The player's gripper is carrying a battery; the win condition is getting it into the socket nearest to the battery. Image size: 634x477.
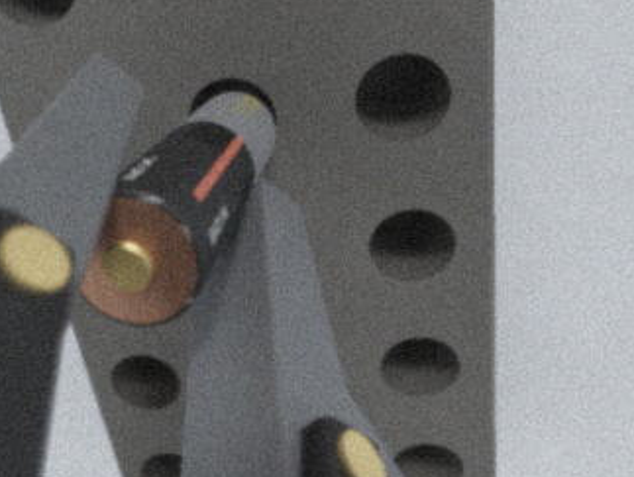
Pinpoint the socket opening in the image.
[232, 120]
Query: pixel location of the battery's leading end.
[235, 132]
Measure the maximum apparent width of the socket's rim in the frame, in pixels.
89
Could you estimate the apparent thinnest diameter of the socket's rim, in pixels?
82
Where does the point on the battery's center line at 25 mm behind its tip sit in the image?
[198, 177]
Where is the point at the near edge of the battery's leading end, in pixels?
[244, 93]
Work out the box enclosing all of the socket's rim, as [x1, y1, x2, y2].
[188, 77, 276, 161]
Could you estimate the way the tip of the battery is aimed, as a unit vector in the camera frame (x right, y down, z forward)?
[0.22, -0.25, 0.94]
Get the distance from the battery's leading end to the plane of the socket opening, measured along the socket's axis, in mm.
3.7
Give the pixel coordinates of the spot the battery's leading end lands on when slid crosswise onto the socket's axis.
[230, 128]
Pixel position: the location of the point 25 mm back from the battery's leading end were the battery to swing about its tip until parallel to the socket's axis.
[220, 201]
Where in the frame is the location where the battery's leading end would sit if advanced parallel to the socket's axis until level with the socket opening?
[237, 124]
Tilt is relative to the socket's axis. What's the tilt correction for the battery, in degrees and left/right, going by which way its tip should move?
8° left
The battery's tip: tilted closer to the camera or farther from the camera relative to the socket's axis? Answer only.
farther
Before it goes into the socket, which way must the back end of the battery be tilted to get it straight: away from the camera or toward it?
The back end must be tilted 6° away from the camera.
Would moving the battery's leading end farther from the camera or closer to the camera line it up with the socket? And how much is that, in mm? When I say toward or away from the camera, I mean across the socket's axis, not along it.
0.5 mm closer
